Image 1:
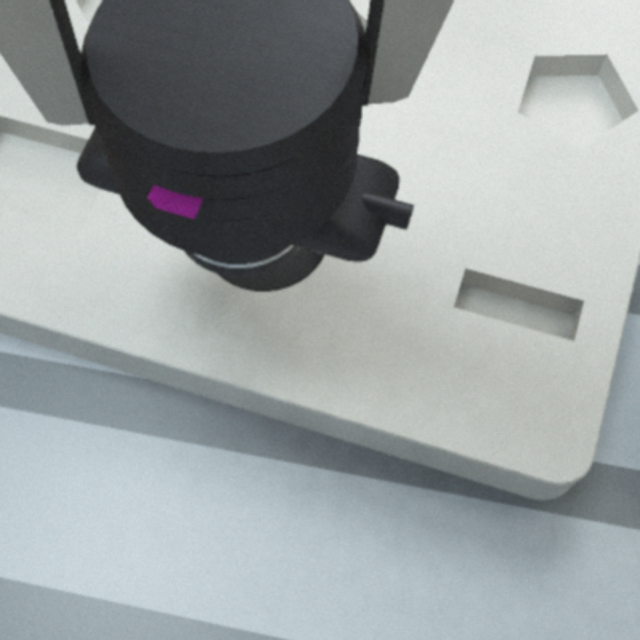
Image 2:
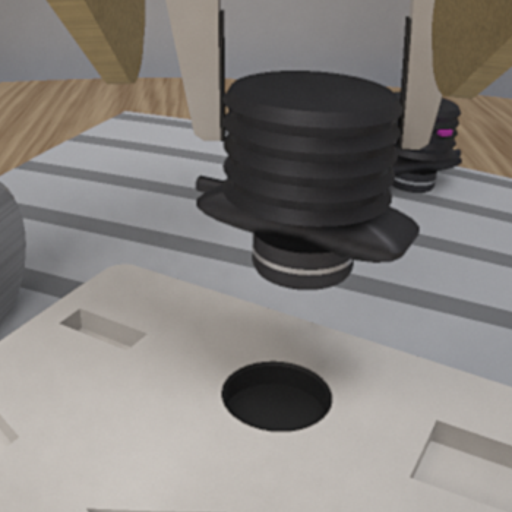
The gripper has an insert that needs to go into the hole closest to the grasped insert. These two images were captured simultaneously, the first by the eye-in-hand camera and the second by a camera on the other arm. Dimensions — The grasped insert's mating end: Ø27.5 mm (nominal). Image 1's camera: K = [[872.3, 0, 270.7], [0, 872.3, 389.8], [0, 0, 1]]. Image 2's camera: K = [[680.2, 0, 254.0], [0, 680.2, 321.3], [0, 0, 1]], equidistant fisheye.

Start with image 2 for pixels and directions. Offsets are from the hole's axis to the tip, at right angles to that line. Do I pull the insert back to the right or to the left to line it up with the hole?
left
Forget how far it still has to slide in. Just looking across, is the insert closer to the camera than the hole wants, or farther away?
farther away
